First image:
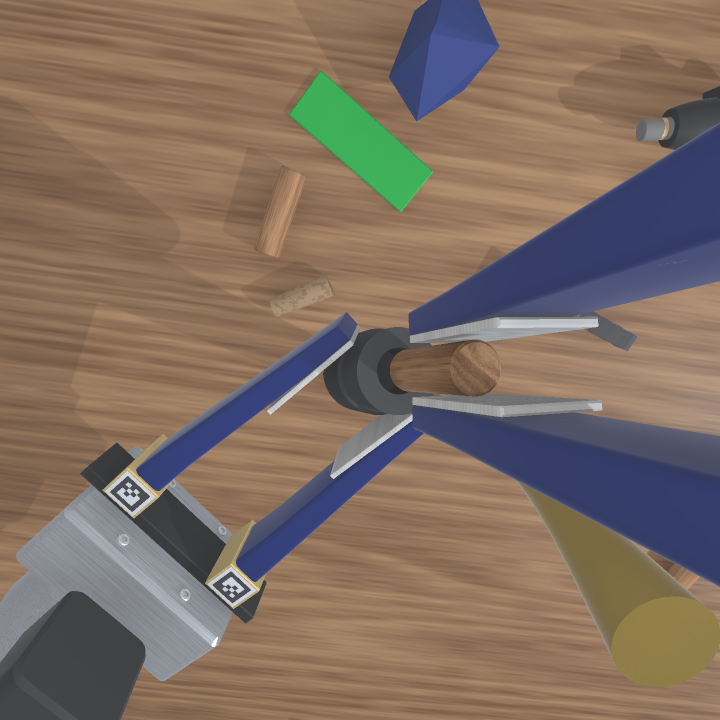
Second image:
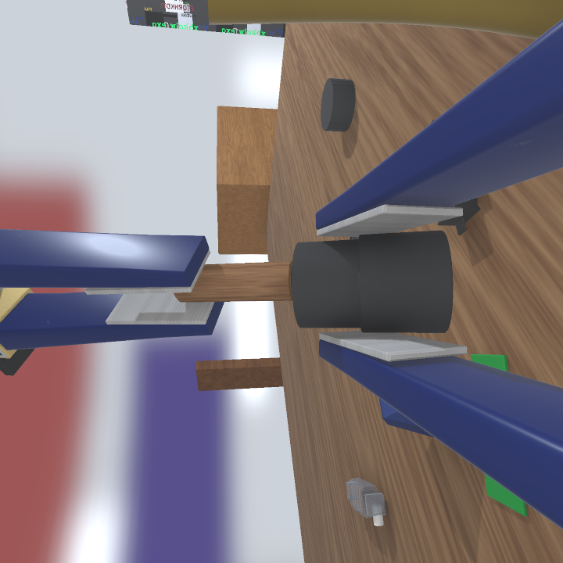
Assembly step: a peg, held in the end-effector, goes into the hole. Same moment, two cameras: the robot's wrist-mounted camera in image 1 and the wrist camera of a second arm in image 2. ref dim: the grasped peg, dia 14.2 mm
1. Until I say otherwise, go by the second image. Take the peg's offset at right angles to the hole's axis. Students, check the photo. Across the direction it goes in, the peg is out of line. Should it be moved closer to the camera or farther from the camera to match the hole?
Closer
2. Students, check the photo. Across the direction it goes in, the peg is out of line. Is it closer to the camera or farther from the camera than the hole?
Farther
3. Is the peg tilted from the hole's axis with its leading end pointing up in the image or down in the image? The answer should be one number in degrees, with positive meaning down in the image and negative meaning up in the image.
0
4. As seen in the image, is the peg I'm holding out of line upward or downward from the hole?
upward
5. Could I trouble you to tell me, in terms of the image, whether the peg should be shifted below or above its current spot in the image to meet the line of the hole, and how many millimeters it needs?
Below, 1.6 mm
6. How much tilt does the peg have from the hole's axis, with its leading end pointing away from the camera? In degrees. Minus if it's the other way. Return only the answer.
0
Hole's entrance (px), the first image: (399, 370)
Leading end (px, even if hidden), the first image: (409, 370)
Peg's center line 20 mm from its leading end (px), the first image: (434, 369)
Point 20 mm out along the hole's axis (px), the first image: (423, 370)
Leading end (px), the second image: (294, 280)
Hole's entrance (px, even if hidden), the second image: (300, 285)
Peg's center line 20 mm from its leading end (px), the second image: (241, 282)
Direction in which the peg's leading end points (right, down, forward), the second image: [0.97, -0.03, -0.24]
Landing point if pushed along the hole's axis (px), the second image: (301, 280)
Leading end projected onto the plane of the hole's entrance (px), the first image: (406, 370)
